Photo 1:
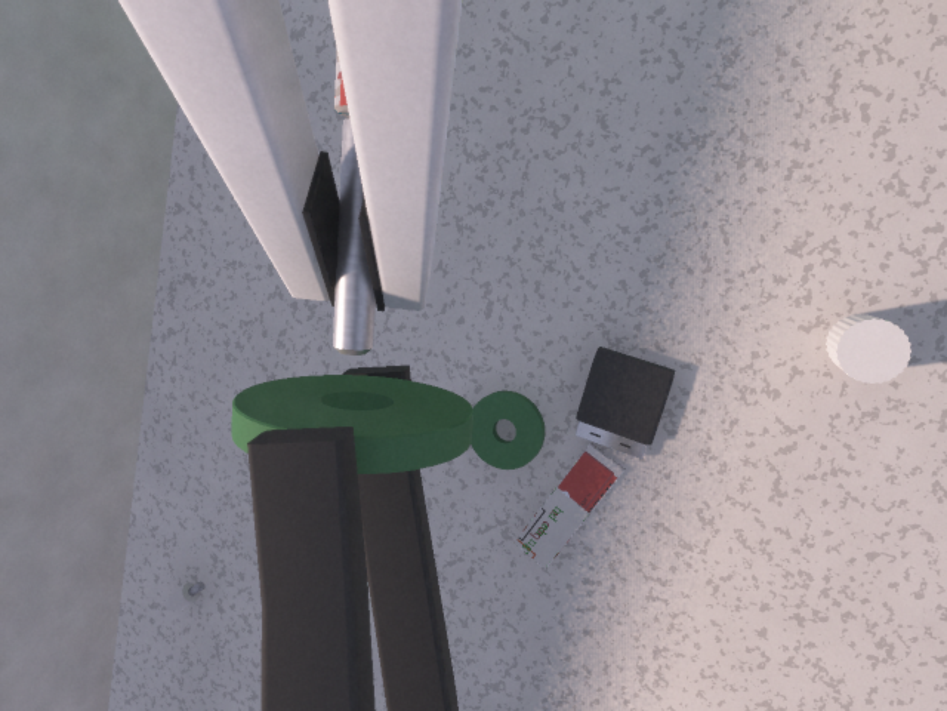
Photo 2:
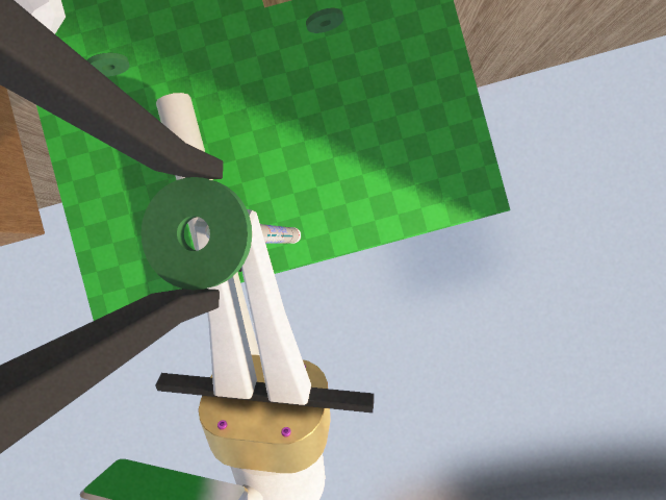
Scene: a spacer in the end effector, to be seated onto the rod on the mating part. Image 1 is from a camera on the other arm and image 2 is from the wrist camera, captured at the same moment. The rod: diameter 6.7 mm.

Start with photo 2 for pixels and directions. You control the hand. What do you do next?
It's lined up and straight, so guide it straight on.
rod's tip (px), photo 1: [352, 352]
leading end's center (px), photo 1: [357, 400]
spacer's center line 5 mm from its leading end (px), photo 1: [355, 429]
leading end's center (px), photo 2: [199, 233]
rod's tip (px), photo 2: [212, 231]
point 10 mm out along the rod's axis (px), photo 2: [201, 230]
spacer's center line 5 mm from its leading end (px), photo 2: [193, 233]
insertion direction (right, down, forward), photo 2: [0.16, -0.02, 0.99]
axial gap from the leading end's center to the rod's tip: 7.8 mm
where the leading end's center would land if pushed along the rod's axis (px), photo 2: [208, 234]
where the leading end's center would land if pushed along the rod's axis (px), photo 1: [359, 354]
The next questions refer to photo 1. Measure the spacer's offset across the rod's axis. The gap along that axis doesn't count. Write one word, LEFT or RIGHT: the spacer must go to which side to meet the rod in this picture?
LEFT
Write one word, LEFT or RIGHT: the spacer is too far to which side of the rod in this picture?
RIGHT
